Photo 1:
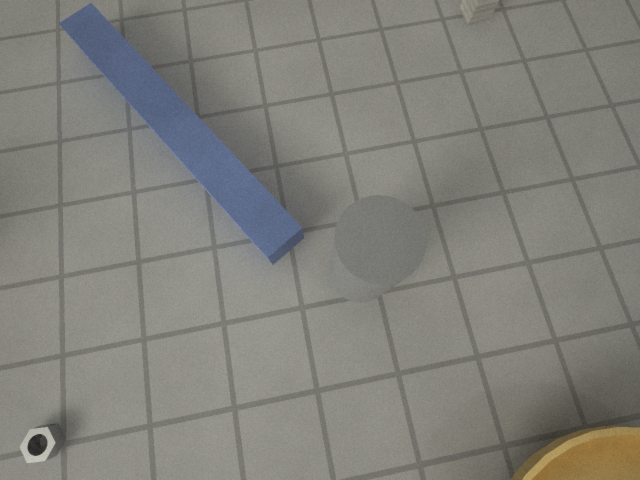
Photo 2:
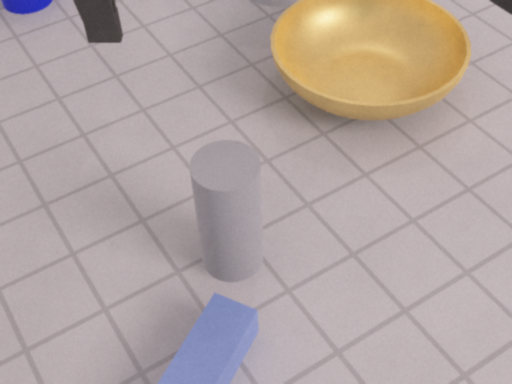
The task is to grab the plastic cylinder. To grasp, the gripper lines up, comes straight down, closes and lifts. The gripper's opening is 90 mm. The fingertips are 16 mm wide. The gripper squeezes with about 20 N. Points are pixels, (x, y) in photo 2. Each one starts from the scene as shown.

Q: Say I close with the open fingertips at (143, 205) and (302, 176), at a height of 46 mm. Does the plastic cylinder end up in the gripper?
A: Yes.

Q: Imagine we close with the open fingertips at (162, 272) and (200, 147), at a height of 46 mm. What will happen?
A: It slips out as the fingers close.

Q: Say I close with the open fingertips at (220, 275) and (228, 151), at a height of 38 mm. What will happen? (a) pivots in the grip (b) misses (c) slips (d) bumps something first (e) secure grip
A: e

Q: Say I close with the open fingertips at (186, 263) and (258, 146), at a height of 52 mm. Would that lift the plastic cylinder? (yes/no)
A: yes

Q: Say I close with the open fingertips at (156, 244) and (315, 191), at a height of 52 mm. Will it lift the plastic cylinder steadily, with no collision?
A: Yes

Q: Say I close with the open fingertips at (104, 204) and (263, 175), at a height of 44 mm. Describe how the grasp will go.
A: A finger catches its edge, and pushes it aside.

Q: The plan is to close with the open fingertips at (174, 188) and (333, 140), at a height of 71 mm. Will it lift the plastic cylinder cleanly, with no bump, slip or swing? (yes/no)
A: yes

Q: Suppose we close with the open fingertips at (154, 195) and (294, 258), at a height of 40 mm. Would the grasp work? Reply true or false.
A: true
